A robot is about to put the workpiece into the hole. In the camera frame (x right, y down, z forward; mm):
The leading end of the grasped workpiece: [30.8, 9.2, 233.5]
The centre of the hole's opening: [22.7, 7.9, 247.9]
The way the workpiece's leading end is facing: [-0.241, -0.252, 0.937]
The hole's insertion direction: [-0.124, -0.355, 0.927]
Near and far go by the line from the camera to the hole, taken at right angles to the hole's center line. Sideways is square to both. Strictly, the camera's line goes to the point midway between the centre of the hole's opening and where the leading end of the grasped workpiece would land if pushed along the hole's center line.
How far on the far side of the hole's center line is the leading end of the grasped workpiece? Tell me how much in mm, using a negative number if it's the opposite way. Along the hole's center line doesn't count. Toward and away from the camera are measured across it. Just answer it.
0
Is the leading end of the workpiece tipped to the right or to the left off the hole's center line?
left
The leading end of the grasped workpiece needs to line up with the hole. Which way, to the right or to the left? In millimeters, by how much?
7 mm left
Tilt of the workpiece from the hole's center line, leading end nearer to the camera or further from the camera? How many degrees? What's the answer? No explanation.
2° further
